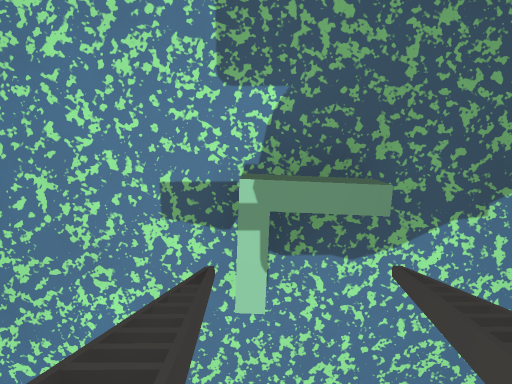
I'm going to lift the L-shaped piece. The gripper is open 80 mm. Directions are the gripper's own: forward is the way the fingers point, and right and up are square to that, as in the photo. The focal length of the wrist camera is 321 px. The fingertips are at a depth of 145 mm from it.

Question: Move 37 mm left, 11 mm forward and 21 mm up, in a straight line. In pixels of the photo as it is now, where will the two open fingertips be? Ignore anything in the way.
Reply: (139, 221) and (307, 221)

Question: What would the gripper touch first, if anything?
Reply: Nothing

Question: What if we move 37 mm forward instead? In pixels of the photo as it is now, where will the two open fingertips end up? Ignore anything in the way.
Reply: (223, 245) and (364, 245)

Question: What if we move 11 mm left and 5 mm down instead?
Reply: (190, 282) and (366, 281)

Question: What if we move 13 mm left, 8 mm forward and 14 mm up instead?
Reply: (188, 236) and (357, 236)

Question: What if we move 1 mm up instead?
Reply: (214, 268) and (392, 268)

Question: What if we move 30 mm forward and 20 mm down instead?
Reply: (222, 284) and (367, 283)

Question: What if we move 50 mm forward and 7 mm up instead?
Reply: (225, 226) and (358, 226)
